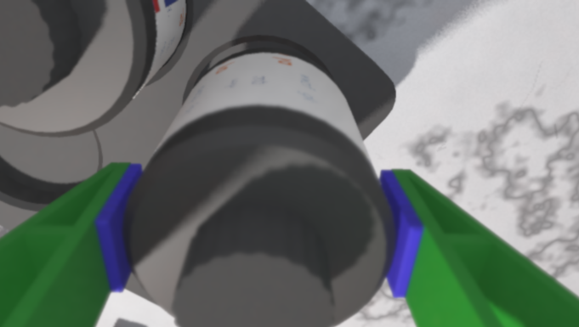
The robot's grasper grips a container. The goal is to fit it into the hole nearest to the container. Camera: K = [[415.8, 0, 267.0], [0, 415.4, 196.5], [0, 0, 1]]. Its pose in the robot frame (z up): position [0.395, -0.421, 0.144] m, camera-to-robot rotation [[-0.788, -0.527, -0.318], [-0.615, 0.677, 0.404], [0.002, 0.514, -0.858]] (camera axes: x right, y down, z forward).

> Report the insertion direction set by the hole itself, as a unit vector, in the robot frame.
[0.00, 0.00, -1.00]

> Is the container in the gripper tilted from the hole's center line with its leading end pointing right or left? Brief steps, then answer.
Leading end at [267, 131]
50 mm back along its center line: [258, 241]
If it were straight, that would be at [267, 239]
The difference has a component of 8.8 px left
At about 5.72 px/mm, that's 8.8 / 5.72 = 1.5 mm
Its rear end leans asin(1.5 / 50) = 2° that way, so its leading end points right
Answer: right

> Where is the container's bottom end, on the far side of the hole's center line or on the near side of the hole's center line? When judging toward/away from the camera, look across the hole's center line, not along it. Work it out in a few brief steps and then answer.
Leading end at [267, 131], hole at [261, 119]
Gap along the axis ≈ 17.8 mm
Pushed straight in, it lands at [267, 109]
Its miss has a component of 9.6 px to the near side
Scale that way ≈ 3.03 px/mm
Offset = 9.6 / 3.03 = 3.2 mm
Answer: near side

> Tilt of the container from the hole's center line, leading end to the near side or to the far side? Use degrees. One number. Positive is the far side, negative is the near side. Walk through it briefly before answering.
If it were straight, the container would be seen about 22° from end-on
It's seen about 22° from end-on
Its rear end leans 22 - 22 = 0°
Answer: 0

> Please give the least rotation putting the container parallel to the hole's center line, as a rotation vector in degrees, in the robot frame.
[1, -1, 0]

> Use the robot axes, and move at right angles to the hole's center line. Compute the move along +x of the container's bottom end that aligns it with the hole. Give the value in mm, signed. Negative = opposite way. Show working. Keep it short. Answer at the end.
Move right ≈ -1.7 mm, along [-0.80, -0.60, 0.00]
Move to the far side ≈ 3.2 mm, along [-0.60, 0.80, 0.00]
x: -1.7 × -0.8 + 3.2 × -0.6 = -0.6 mm
Answer: -0.6

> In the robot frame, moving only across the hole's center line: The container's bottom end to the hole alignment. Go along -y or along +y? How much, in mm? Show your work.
Move right ≈ -1.7 mm, along [-0.80, -0.60, 0.00]
Move to the far side ≈ 3.2 mm, along [-0.60, 0.80, 0.00]
y: -1.7 × -0.6 + 3.2 × 0.8 = 3.6 mm
Answer: 3.6 mm +y

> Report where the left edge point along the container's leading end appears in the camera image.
[192, 129]
